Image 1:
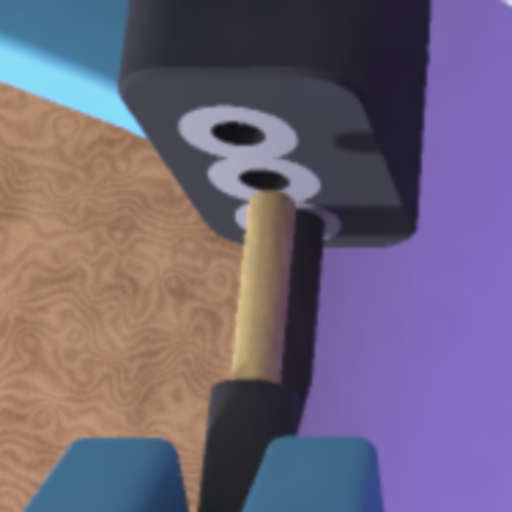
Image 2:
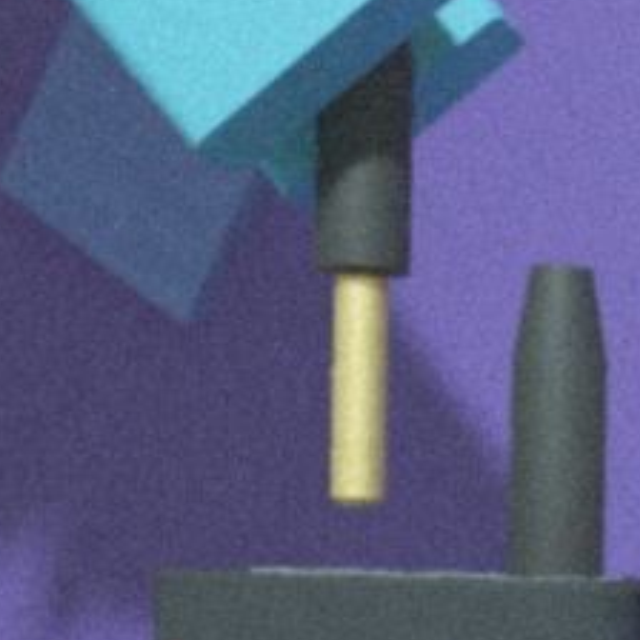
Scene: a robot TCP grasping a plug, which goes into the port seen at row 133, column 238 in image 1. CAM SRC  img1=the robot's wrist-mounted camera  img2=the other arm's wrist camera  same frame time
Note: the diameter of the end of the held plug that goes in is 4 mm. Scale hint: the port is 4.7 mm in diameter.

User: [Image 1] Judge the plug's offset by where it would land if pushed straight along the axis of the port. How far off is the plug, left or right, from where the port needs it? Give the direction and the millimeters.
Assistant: 3.4 mm right
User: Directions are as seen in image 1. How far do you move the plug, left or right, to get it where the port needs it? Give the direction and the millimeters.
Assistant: 3.4 mm left
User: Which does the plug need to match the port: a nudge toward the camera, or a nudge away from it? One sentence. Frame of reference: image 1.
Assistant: It needs a nudge toward the camera.
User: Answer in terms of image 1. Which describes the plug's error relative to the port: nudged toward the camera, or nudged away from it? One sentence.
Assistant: It's nudged away from the camera.
